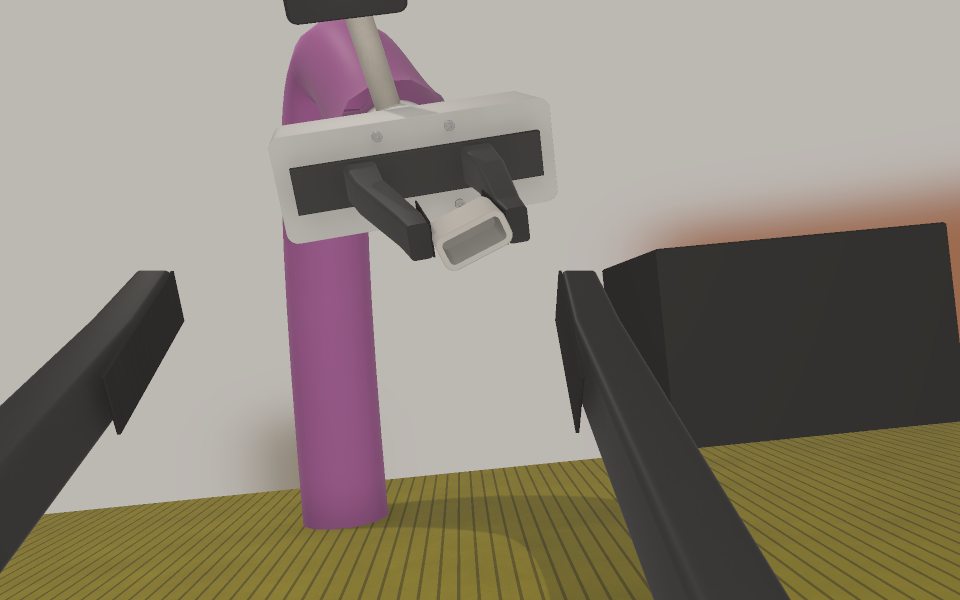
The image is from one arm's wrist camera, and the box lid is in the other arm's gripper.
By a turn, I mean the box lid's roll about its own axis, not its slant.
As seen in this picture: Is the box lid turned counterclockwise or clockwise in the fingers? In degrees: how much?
19° counterclockwise
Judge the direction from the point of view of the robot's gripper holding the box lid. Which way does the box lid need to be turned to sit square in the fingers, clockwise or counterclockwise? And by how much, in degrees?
19° counterclockwise
